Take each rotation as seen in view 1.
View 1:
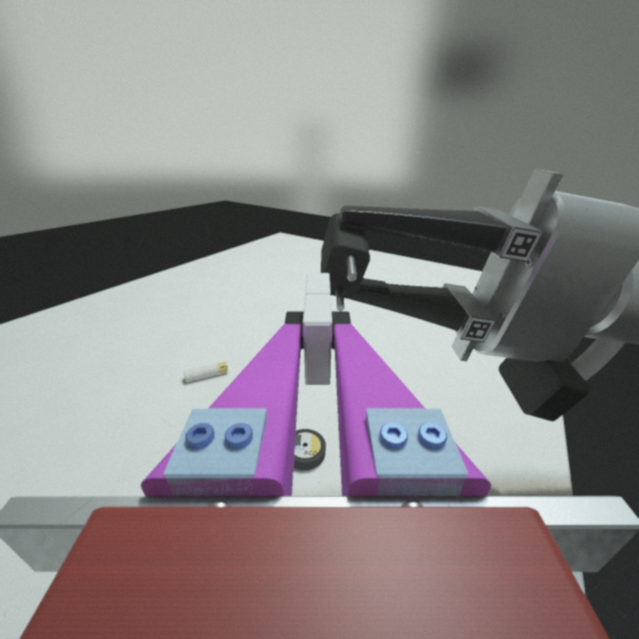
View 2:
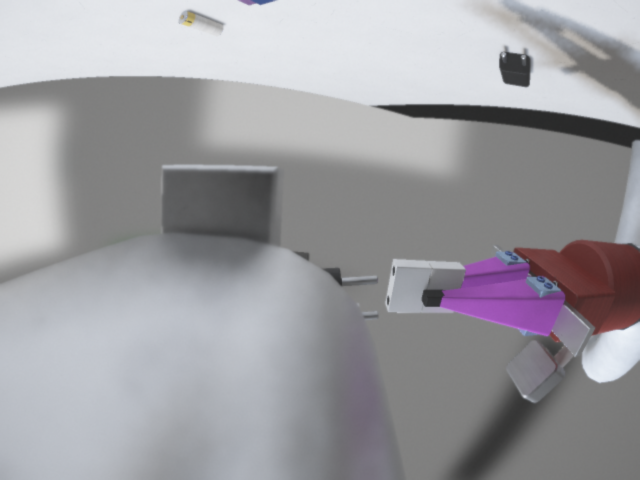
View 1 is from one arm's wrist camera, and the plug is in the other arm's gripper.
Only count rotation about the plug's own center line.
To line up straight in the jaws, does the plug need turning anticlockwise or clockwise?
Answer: anticlockwise
